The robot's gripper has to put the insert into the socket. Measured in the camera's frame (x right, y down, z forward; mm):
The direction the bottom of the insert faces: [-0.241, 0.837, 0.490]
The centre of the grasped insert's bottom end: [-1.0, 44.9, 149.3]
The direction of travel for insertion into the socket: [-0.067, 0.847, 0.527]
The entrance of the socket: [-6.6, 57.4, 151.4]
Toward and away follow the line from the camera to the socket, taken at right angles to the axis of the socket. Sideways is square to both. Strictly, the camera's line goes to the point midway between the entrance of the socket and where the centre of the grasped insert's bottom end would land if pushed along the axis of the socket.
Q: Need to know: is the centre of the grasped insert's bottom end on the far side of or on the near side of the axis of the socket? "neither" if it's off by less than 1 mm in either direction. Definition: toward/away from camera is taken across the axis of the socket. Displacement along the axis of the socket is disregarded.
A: Far side
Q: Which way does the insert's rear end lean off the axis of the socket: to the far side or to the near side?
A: Far side
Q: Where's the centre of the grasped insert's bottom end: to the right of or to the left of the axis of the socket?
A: Right
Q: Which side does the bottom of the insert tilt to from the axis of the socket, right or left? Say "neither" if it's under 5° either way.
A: Left
